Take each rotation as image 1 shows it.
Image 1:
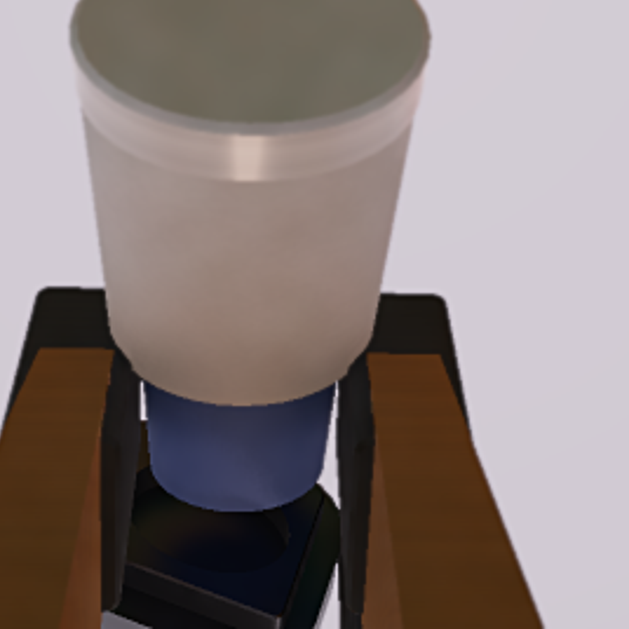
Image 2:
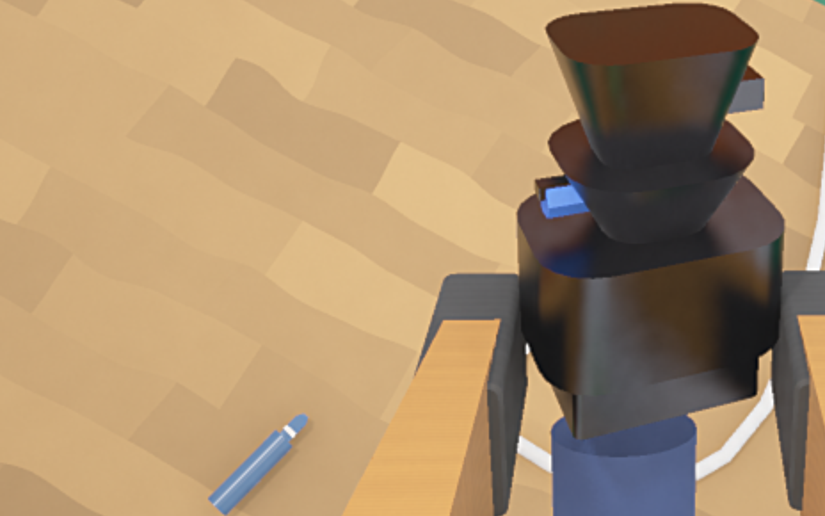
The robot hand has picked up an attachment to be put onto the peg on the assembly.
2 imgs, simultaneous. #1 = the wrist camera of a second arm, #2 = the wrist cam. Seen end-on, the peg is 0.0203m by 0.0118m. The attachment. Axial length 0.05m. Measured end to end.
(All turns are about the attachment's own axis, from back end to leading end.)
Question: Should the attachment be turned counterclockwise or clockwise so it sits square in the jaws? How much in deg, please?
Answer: Counterclockwise, 19.4 deg
